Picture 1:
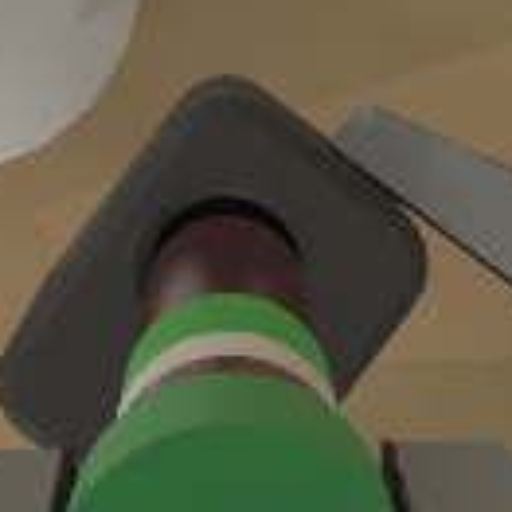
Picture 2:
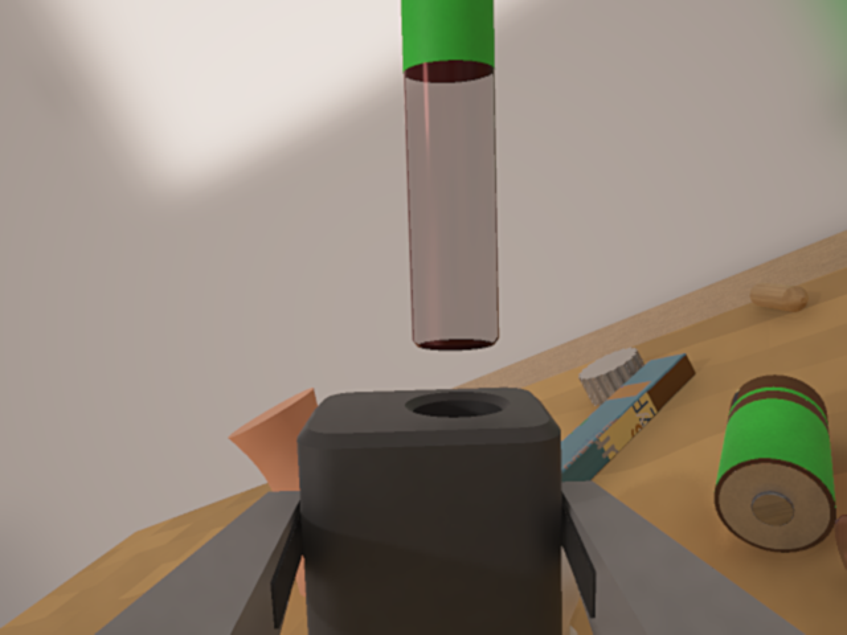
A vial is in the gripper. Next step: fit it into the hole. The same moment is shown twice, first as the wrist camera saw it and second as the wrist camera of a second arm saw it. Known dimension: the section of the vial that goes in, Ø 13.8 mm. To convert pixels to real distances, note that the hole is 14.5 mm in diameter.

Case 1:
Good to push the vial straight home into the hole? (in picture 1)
Yes. It's lined up and straight, so push it straight in.

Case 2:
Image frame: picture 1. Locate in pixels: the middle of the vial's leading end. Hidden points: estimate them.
x=225, y=292

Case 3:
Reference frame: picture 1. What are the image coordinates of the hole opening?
x=225, y=274

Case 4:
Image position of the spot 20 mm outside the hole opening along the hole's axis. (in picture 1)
x=226, y=313

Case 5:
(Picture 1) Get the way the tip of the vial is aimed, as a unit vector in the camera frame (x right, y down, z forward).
[-0.01, -0.03, 1.00]

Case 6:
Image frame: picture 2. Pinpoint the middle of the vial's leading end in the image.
x=455, y=344

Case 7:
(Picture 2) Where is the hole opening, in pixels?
x=457, y=403

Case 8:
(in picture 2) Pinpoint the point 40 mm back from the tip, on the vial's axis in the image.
x=449, y=82

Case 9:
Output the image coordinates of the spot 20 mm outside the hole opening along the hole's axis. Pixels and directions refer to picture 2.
x=454, y=278

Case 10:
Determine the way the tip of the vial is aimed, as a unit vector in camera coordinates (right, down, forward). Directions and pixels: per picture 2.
[0.03, 0.99, 0.13]

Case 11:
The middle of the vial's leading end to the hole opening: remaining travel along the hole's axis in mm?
9.6 mm

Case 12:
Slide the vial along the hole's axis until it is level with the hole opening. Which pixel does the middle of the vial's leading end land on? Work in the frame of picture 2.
x=457, y=403

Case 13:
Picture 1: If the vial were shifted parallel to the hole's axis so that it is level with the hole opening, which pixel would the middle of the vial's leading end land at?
x=225, y=274
